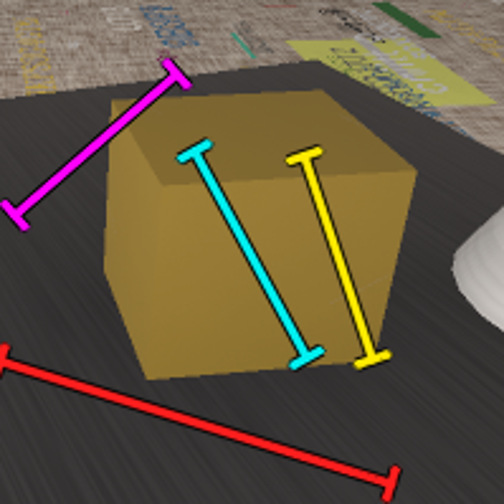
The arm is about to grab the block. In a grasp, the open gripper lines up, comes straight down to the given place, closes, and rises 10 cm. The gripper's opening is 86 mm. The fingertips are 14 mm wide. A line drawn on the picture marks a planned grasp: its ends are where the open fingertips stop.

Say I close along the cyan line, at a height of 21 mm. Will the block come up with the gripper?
Yes
